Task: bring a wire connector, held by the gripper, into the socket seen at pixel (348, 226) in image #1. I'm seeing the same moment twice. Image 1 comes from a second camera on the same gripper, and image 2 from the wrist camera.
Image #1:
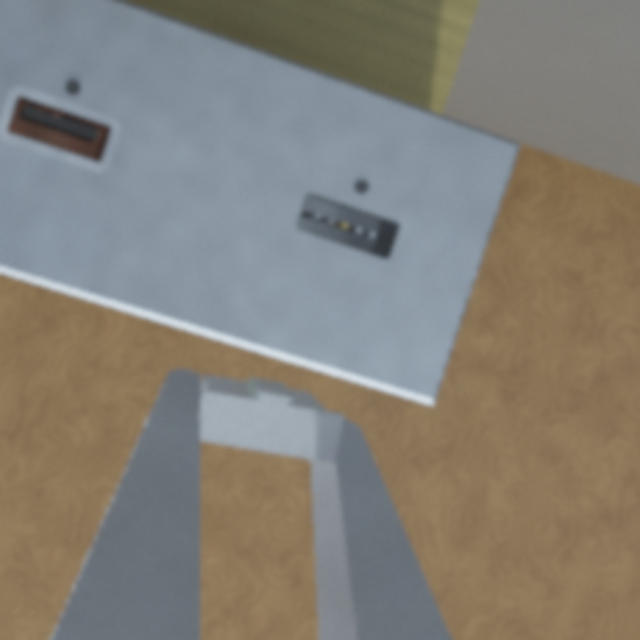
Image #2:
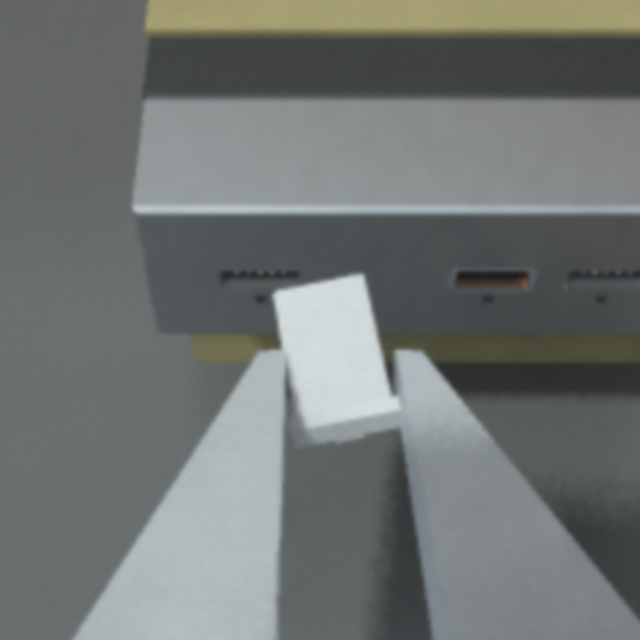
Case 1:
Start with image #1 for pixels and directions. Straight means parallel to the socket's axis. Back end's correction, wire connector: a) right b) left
a

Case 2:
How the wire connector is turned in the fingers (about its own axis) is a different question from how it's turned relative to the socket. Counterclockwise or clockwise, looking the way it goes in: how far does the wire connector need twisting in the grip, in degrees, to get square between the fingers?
clockwise, 8 degrees

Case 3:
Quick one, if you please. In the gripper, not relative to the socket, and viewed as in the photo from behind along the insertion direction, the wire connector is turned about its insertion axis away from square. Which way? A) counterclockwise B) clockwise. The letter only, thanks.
A

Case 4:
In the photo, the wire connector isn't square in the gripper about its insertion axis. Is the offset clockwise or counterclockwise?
Counterclockwise

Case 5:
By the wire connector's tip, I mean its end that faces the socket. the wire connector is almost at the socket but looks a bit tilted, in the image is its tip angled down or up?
its tip is angled down.

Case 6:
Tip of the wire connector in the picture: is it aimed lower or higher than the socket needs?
lower

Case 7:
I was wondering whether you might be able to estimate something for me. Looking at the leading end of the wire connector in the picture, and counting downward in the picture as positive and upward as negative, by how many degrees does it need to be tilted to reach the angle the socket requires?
-3°

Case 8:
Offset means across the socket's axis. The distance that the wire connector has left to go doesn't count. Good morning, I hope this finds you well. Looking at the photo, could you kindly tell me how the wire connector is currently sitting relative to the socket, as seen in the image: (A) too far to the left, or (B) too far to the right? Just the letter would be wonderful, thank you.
A

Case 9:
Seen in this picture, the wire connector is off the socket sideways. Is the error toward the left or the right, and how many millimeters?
Toward the left, 17 mm

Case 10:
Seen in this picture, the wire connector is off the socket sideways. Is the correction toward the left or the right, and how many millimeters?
Toward the right, 17 mm

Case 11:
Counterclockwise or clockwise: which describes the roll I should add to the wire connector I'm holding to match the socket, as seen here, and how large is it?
Clockwise, 8°.

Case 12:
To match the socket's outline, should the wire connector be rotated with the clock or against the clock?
with

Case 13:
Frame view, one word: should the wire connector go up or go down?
up

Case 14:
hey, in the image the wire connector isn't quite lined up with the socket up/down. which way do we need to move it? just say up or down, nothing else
up
